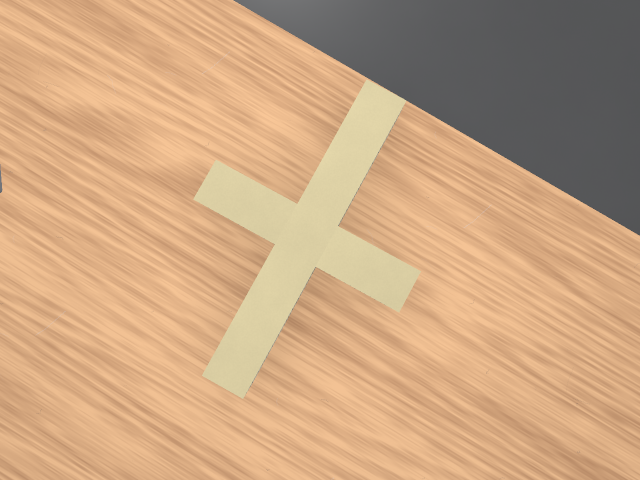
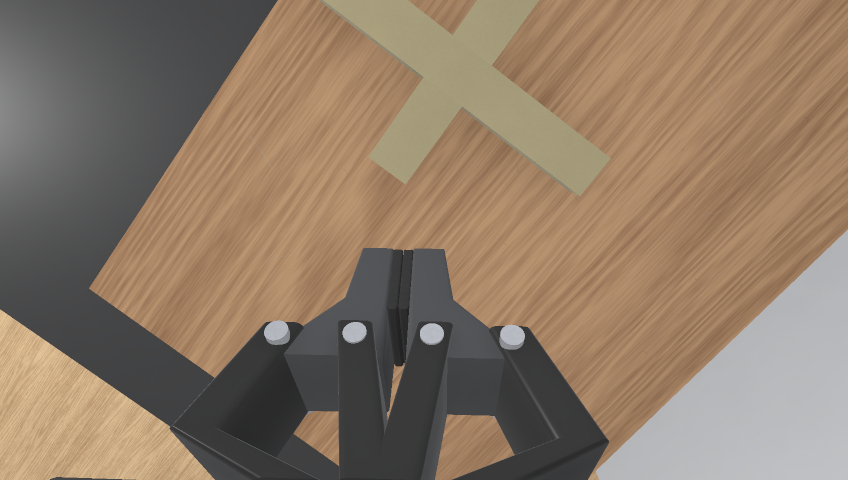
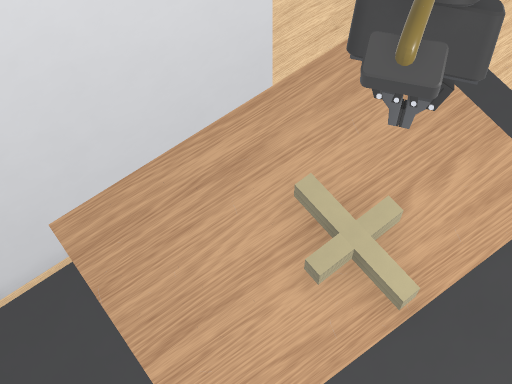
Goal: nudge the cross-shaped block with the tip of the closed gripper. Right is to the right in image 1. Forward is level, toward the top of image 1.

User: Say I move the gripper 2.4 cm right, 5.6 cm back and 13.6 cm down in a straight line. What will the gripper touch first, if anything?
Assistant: The cross-shaped block
